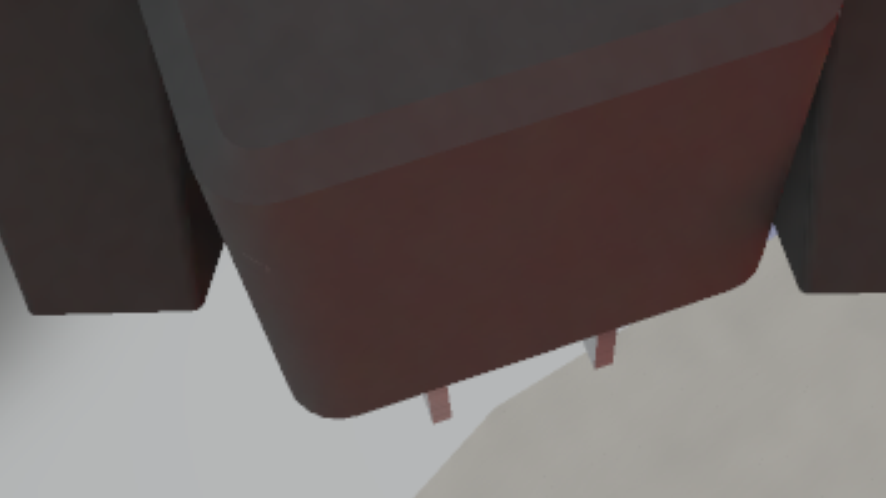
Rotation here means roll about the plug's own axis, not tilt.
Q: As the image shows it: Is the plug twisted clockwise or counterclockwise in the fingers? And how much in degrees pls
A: counterclockwise, 18 deg
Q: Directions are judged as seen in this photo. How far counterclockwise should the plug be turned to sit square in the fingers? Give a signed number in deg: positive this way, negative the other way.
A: -18
